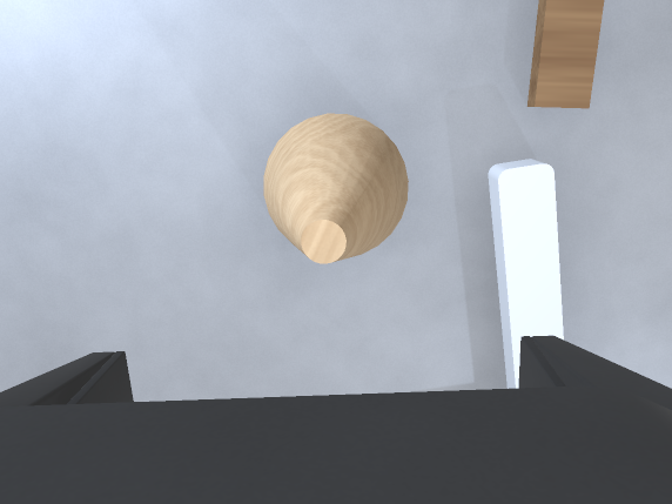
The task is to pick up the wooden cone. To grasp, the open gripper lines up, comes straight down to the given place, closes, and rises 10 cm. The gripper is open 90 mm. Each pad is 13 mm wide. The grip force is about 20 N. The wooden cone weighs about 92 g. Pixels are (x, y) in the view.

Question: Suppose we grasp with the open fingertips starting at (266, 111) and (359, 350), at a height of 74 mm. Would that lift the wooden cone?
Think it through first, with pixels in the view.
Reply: Way in: clear.
The fingers overlap it by 31 mm from their tips.
Width at the pads: 28 mm
Once gripped, the pads press on it about 15° from head-on.
Weight: about 92 g
Center of mass: (333, 200), 6 mm horizontally from the middle of where it's gripped
The pads can hold that.
Answer: Yes
